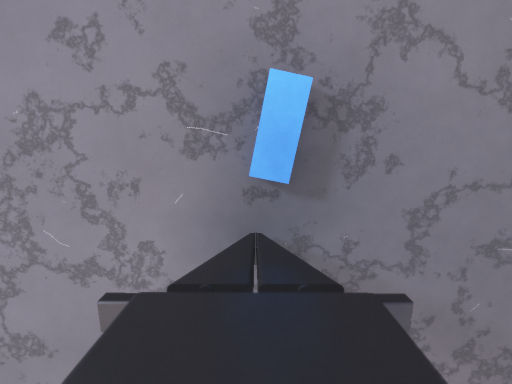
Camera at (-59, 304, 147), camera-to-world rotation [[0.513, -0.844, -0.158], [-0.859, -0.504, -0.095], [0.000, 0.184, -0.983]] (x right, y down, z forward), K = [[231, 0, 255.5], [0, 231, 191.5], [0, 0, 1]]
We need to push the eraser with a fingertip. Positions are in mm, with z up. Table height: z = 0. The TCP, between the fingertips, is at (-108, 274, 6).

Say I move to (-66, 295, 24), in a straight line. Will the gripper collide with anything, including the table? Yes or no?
No
